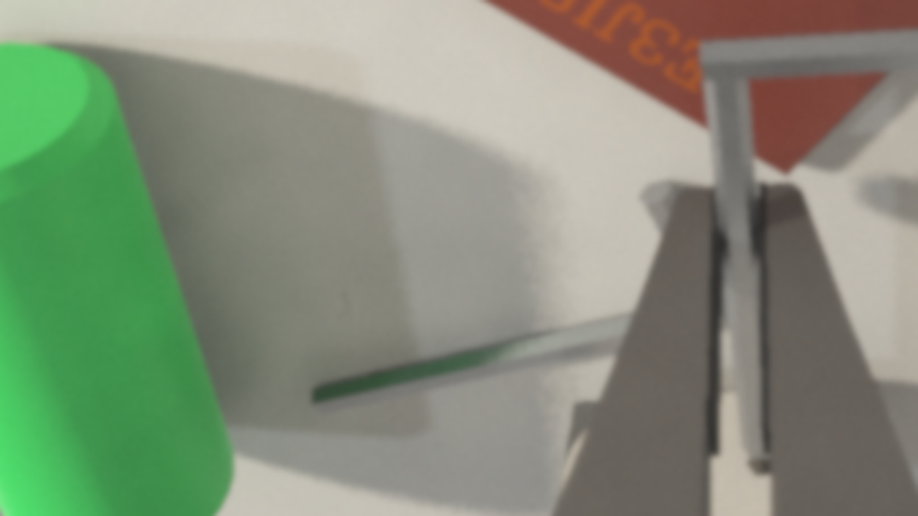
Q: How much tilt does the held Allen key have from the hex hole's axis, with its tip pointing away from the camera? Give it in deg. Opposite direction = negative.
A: 1
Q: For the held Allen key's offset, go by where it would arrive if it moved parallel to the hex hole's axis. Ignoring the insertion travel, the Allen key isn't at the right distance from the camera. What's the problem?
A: It's too far from the camera.
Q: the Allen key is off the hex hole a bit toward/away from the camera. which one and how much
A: away, 0.9 mm
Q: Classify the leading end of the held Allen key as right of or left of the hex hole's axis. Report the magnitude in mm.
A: Left, 0.3 mm
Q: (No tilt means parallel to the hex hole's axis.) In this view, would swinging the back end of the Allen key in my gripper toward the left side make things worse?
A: No
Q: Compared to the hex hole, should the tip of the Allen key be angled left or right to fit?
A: Right.
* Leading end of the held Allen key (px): (759, 447)
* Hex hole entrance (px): (765, 461)
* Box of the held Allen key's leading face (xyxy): [742, 435, 776, 460]
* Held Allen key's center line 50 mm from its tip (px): (726, 91)
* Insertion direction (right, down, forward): [0.17, 0.76, 0.62]
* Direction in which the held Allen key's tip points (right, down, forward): [0.08, 0.77, 0.63]
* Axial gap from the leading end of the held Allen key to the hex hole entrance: 1.4 mm
